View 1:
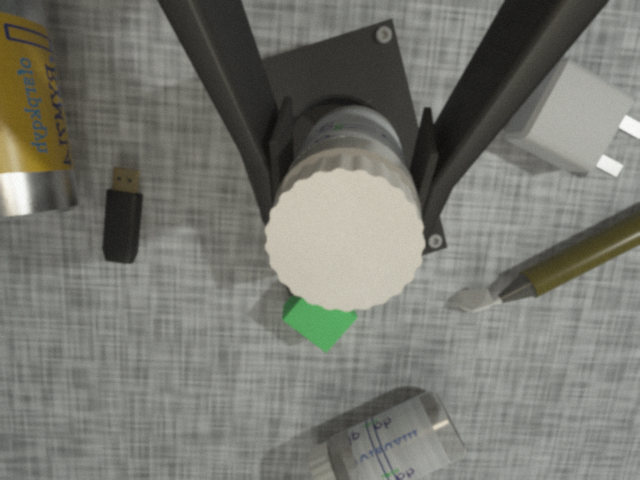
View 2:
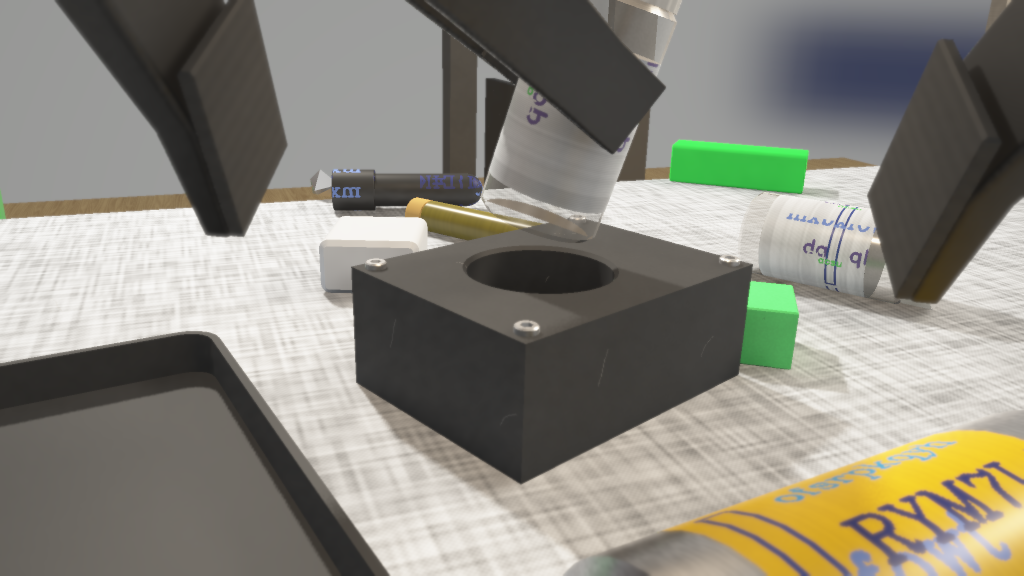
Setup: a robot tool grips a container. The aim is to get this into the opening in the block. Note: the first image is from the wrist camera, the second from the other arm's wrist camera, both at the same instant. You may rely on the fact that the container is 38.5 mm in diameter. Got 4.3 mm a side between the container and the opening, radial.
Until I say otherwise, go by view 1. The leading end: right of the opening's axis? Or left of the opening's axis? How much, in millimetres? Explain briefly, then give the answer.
Leading end at (352, 153), opening at (337, 152)
Gap along the axis ≈ 14.4 mm
Pushed straight in, it lands at (348, 153)
Its miss has a component of 10.6 px right
Scale that way ≈ 2.24 px/mm
Offset = 10.6 / 2.24 = 4.7 mm
So: right, 4.7 mm

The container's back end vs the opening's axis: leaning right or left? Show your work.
Leading end at (352, 153)
50 mm back along its center line: (348, 195)
If it were straight, that would be at (374, 153)
The difference has a component of 24.6 px left
At about 3.35 px/mm, that's 24.6 / 3.35 = 7.3 mm
Its back end leans asin(7.3 / 50) = 8° that way, so its leading end points right
So: left

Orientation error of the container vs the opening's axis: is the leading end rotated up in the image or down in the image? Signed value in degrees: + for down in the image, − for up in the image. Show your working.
Leading end at (352, 153)
50 mm back along its center line: (348, 195)
If it were straight, that would be at (374, 153)
The difference has a component of 42.7 px down in the image
At about 3.41 px/mm, that's 42.7 / 3.41 = 12.5 mm
Its back end leans asin(12.5 / 50) = 14° that way, so its leading end points up in the image
So: -14

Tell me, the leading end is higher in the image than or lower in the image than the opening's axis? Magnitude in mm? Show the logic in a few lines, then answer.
Leading end at (352, 153), opening at (337, 152)
Gap along the axis ≈ 14.4 mm
Pushed straight in, it lands at (348, 153)
Its miss has a component of 1.0 px down in the image
Scale that way ≈ 2.3 px/mm
Offset = 1.0 / 2.3 = 0.4 mm
So: lower, 0.4 mm
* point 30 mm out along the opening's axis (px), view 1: (345, 152)
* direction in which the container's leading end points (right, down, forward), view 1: [0.10, -0.44, 0.89]
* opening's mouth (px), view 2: (540, 267)
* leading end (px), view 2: (536, 220)
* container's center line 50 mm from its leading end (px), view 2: (591, 65)
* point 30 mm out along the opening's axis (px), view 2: (544, 174)
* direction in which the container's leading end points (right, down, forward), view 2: [-0.31, 0.89, 0.34]
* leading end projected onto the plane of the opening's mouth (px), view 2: (534, 263)

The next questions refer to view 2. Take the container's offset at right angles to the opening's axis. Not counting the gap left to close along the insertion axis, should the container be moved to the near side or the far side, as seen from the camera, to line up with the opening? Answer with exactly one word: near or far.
near

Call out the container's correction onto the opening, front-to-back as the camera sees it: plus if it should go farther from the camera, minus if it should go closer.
-4.4 mm
